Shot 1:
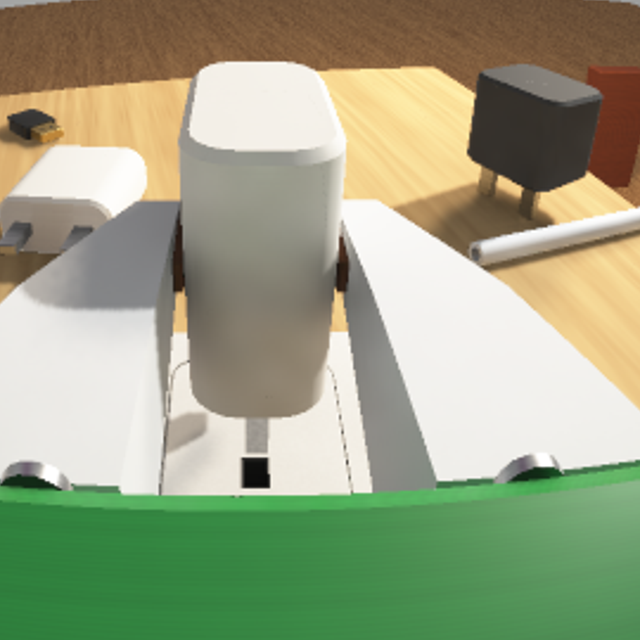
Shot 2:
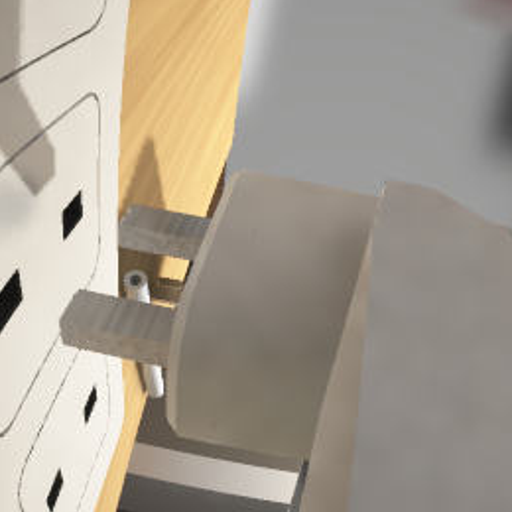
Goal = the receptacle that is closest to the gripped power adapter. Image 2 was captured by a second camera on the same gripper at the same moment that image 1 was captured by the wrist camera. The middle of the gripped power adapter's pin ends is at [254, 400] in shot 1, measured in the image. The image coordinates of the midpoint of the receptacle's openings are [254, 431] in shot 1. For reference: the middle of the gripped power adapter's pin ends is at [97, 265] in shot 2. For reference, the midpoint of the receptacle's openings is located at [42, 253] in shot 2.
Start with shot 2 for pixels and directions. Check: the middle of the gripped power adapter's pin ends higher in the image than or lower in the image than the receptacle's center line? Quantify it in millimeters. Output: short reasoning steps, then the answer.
Tip at [97, 265], receptacle at [42, 253]
Gap along the axis ≈ 8.8 mm
Pushed straight in, it lands at [42, 253]
Its miss has a component of 0.1 px toward the bottom of the picture
Scale that way ≈ 7.08 px/mm
Offset = 0.1 / 7.08 = 0.0 mm
Final answer: 0.0 mm

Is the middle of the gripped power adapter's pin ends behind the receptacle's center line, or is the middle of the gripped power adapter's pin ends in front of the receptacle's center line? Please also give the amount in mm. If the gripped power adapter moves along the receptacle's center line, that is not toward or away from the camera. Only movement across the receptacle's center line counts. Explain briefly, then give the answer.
Shot 2: tip at [97, 265], receptacle at [42, 253]
Shot 1: tip at [254, 400], receptacle at [254, 431]
Let g be the gap along the axis, d the offset away from shot 2's camera, and s the offset downward in shot 2
s ≈ 0.0 mm
In shot 2 it looks 8.0 mm out along the axis: 0.92 g + 0.4 d = 8.0
In shot 1 it looks 0.0 mm across the axis (right is positive): 0.6 d + 0.8 s = 0.0
Solving: g = 8.7 mm, d = 0.0 mm
Final answer: 0.0 mm

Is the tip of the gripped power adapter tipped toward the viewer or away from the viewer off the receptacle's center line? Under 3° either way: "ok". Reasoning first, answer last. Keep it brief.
If it were straight, the gripped power adapter would be seen about 72° from end-on
It's seen about 72° from end-on
Its tail end leans 72 - 72 = 0°
Final answer: ok

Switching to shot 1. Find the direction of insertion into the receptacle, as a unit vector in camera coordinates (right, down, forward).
[0.00, 0.86, 0.51]

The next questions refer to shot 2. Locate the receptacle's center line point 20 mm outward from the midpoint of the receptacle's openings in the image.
[174, 280]

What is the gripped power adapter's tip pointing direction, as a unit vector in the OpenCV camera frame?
[-0.98, -0.19, -0.11]

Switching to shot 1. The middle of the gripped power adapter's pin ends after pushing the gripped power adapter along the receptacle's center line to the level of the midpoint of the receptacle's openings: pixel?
[254, 431]
